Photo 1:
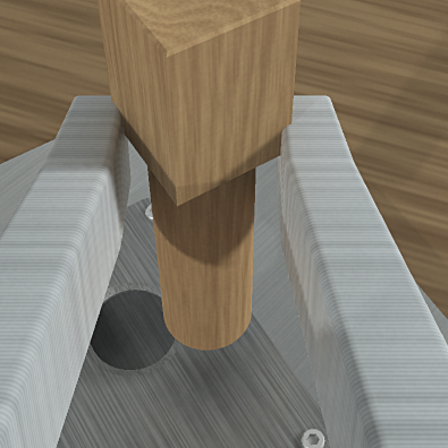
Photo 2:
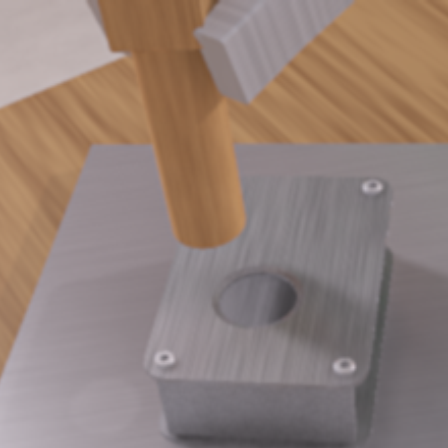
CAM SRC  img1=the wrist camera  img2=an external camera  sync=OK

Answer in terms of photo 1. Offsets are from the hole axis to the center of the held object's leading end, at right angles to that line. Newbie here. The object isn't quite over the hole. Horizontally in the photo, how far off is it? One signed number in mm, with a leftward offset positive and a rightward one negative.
-16.6 mm
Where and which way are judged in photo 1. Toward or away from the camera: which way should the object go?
Away from the camera
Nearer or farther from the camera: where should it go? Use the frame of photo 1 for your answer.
farther
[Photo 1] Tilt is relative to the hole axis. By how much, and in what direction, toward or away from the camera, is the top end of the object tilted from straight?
2° away from the camera
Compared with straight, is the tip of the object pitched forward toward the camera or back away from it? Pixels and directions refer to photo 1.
The tip is pitched forward toward the camera.
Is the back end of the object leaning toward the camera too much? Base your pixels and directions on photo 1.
No
